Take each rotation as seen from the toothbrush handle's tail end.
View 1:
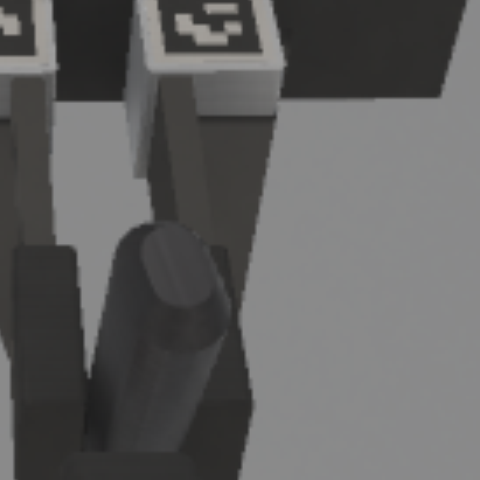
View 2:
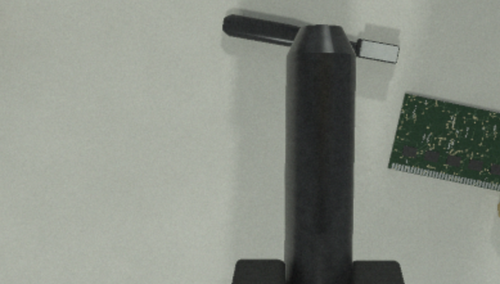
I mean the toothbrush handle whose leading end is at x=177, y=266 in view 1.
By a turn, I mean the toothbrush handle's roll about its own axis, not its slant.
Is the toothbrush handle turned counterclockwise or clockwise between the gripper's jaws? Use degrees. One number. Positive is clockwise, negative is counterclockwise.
+16
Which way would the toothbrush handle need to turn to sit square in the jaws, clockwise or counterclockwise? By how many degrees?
16° counterclockwise
